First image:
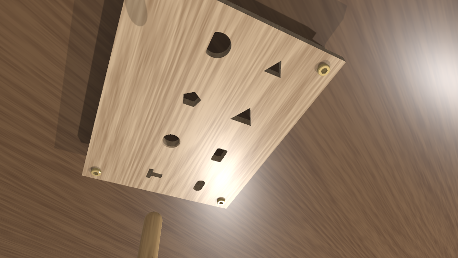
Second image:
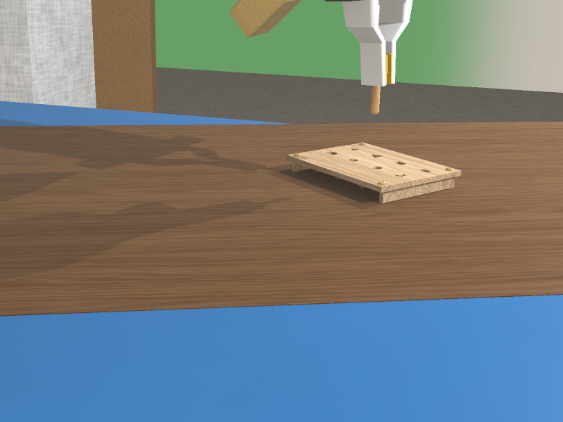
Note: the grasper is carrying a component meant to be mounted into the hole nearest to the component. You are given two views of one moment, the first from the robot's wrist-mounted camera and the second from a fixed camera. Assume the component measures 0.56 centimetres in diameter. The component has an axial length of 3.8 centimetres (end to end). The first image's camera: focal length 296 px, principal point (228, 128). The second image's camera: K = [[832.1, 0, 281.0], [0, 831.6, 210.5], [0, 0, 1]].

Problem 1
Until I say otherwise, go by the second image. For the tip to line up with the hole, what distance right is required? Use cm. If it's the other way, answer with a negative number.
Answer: 0.33
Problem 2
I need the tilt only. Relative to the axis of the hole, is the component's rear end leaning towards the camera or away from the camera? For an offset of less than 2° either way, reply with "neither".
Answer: neither
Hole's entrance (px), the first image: (170, 141)
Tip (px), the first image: (154, 213)
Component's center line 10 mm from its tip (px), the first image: (149, 243)
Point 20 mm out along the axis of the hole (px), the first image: (165, 179)
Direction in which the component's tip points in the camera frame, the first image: [-0.05, -0.67, 0.74]
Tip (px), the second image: (374, 114)
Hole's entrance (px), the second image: (376, 167)
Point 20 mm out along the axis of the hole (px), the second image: (378, 138)
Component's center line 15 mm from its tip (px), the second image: (375, 91)
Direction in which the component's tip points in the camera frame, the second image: [-0.02, 0.95, 0.31]
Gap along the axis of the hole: 3.55 cm
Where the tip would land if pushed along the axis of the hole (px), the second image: (371, 167)
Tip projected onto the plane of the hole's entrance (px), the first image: (166, 135)
